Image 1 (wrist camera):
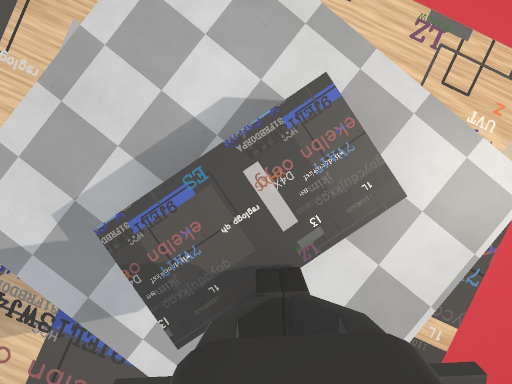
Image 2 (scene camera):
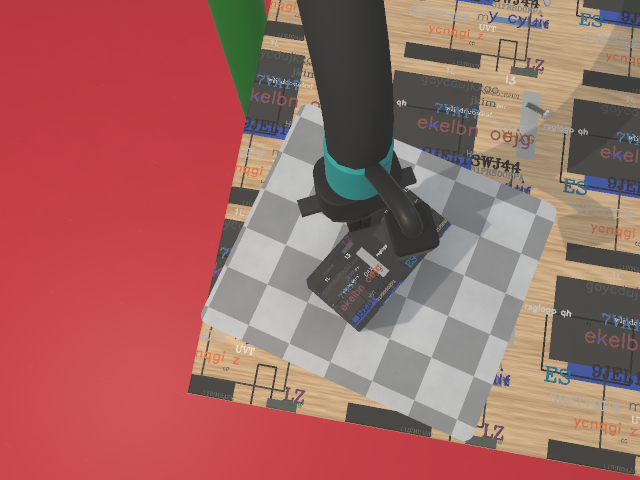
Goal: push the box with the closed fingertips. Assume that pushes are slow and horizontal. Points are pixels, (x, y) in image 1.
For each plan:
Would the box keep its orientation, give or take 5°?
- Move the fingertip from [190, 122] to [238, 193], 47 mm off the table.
Yes.
